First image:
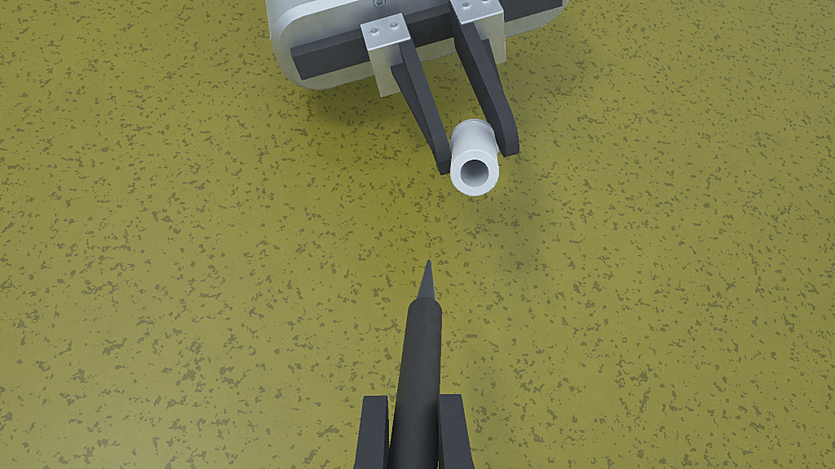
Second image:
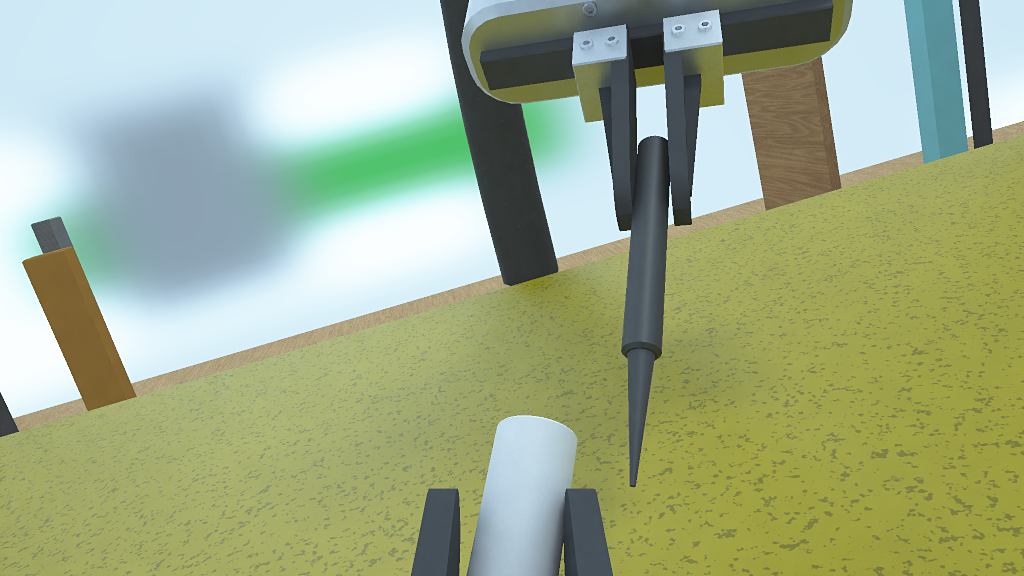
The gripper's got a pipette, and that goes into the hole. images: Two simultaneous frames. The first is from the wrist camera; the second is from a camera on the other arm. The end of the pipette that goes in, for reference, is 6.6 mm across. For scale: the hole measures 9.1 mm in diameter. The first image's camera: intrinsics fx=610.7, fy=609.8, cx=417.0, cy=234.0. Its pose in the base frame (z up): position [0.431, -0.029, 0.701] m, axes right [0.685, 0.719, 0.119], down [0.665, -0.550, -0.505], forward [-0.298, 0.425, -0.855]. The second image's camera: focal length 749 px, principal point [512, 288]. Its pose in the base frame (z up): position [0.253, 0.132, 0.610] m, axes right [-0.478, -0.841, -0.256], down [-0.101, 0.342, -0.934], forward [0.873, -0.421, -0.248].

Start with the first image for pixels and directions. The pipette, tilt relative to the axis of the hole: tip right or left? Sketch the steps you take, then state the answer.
Tip at [429, 261]
50 mm back along its center line: [422, 343]
If it were straight, that would be at [417, 343]
The difference has a component of 5.3 px right
At about 3.86 px/mm, that's 5.3 / 3.86 = 1.4 mm
Its rear end leans asin(1.4 / 50) = 2° that way, so its tip points left
So: left
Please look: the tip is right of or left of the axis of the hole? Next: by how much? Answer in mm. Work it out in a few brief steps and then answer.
Tip at [429, 261], hole at [474, 173]
Gap along the axis ≈ 2.3 mm
Pushed straight in, it lands at [429, 258]
Its miss has a component of 38.1 px left
Scale that way ≈ 3.06 px/mm
Offset = 38.1 / 3.06 = 12.5 mm
So: 12.5 mm left
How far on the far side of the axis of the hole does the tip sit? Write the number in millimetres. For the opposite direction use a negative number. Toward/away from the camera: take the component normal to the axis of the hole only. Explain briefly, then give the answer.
The first image: tip at [429, 261], hole at [474, 173]
The second image: tip at [632, 486], hole at [537, 432]
Let g be the gap along the axis, d the offset away from the first image's camera, and s the offset to the right in the first image
s ≈ -12.4 mm
In the first image it looks 28.8 mm out along the axis: 0.29 g + 0.95 d + 0.1 s = 28.8
In the second image it looks -7.5 mm out along the axis: 0.92 g - 0.37 d - 0.13 s = -7.5
Solving: g = 2.5 mm, d = 30.9 mm
So: 30.9
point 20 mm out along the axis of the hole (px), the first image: [474, 193]
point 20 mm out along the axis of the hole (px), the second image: [552, 342]
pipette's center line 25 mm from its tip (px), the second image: [639, 384]
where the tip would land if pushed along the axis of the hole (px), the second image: [631, 496]
